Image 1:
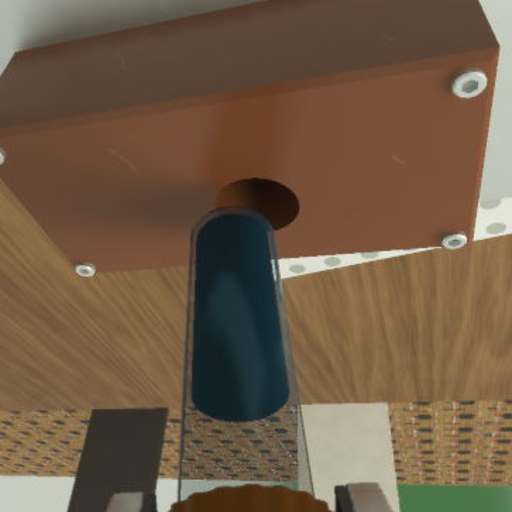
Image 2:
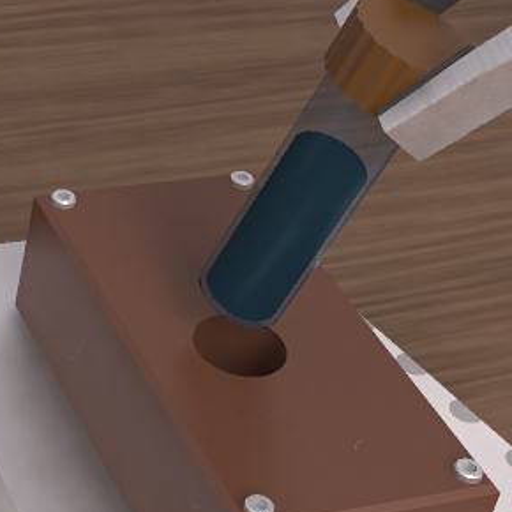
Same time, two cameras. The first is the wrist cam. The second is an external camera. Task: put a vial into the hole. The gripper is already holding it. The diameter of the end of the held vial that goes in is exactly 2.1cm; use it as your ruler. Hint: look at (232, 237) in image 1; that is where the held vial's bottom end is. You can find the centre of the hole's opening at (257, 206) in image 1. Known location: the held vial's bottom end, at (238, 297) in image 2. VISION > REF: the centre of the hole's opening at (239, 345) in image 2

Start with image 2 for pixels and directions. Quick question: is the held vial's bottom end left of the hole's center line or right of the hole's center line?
left

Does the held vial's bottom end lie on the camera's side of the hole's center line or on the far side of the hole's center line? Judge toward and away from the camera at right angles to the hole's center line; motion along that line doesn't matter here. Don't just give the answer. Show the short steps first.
Image 2: tip at (238, 297), hole at (239, 345)
Image 1: tip at (232, 237), hole at (257, 206)
Let g be the gap along the axis, d the offset away from image 2's camera, and s the offset to the right in image 2
s ≈ -3.1 mm
In image 2 it looks 10.5 mm out along the axis: 0.79 g + 0.62 d = 10.5
In image 1 it looks -5.7 mm across the axis (right is positive): -0.93 d + 0.36 s = -5.7
Solving: g = 9.4 mm, d = 4.9 mm
So: far side

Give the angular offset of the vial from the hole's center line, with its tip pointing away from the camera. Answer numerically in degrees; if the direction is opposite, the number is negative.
1

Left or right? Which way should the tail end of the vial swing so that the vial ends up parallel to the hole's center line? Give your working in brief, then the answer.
Tip at (238, 297)
50 mm back along its center line: (343, 139)
If it were straight, that would be at (287, 115)
The difference has a component of 60.7 px right
At about 4.78 px/mm, that's 60.7 / 4.78 = 12.7 mm
Its tail end leans asin(12.7 / 50) = 15° that way, so its tip points left
So: left
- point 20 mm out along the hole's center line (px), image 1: (253, 272)
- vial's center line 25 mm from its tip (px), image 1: (236, 314)
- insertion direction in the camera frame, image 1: [0.09, -0.75, 0.66]
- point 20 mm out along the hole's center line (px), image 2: (258, 277)
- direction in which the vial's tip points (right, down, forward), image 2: [-0.35, 0.72, 0.60]
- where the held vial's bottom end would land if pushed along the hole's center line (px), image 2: (229, 328)
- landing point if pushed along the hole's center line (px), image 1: (235, 208)

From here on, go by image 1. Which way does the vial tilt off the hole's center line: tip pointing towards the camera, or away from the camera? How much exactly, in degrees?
14 degrees away

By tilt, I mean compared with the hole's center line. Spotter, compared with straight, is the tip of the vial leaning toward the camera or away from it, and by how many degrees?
Away from the camera, 14°
